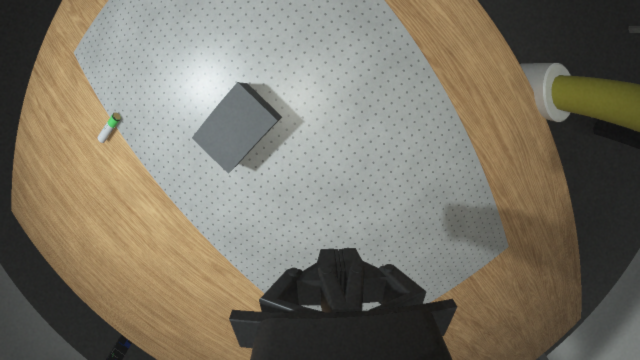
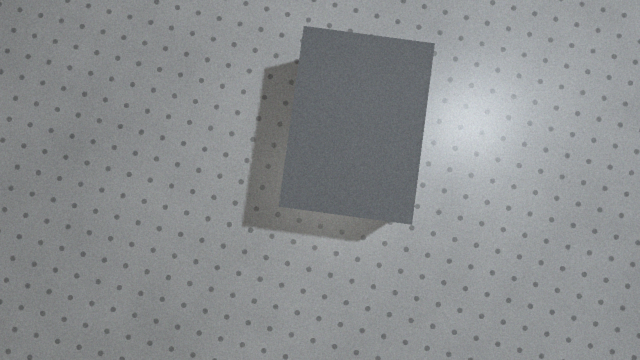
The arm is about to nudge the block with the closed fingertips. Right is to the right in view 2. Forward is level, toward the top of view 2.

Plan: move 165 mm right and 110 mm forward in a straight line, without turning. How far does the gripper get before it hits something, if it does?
All the way
